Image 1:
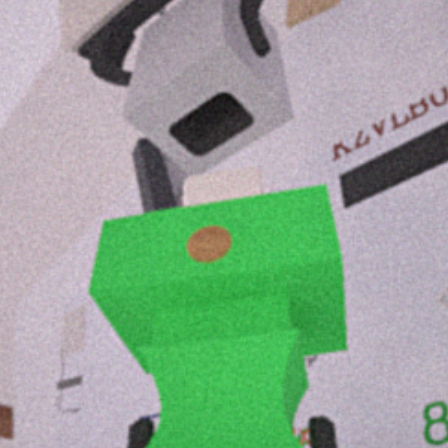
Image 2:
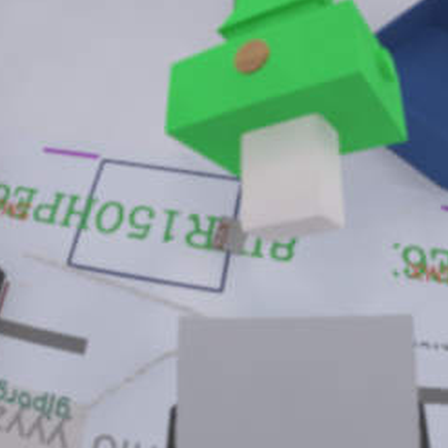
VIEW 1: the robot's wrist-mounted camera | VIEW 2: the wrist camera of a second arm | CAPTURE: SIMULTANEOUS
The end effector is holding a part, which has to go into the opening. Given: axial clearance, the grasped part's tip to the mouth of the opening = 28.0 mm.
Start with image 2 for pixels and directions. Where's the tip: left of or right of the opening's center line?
left
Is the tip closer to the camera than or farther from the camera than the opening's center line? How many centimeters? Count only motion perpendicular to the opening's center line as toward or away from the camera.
farther, 0.60 cm
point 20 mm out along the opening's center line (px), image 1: (210, 163)
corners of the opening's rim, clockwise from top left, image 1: (165, 130), (225, 89), (256, 121), (198, 158)
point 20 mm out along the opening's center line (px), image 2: (301, 252)
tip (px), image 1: (226, 188)
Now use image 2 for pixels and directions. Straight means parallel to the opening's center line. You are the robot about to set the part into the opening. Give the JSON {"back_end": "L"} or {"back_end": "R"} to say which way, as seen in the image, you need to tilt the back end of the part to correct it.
{"back_end": "R"}
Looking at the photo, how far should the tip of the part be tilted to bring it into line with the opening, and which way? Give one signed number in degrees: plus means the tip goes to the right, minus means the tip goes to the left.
-1.7°
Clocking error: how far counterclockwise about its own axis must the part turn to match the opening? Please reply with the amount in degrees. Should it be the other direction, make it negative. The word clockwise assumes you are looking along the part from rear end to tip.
+26.8
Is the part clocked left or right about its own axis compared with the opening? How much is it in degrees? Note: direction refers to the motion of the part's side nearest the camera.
left, 26.8°
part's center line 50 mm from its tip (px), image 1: (228, 321)
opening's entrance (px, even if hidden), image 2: (302, 332)
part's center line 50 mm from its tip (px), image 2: (287, 71)
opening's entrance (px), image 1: (210, 125)
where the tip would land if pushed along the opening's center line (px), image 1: (225, 133)
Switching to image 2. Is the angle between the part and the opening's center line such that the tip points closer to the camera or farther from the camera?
farther
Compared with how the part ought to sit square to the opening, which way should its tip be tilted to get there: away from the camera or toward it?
Toward it
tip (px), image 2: (293, 230)
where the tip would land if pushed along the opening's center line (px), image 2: (294, 336)
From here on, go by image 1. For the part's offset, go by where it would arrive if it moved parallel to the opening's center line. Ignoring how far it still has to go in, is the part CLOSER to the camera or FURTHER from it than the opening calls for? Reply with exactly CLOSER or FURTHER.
FURTHER
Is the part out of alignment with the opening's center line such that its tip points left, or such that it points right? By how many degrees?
right, 0.4°
